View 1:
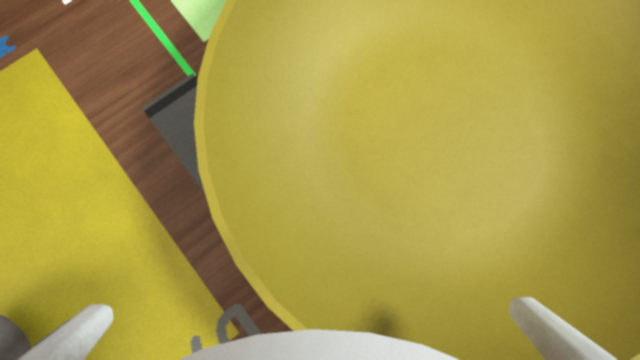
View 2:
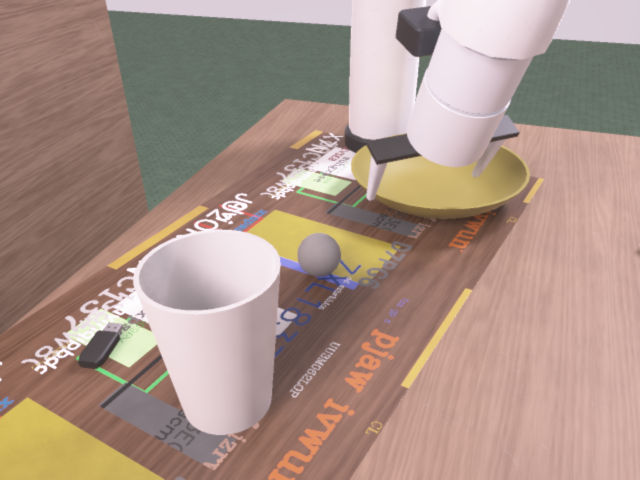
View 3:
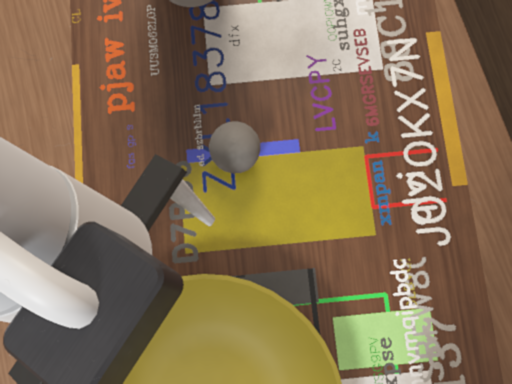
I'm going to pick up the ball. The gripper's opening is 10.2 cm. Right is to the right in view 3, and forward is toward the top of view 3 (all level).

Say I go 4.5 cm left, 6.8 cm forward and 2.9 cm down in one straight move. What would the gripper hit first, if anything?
Nothing
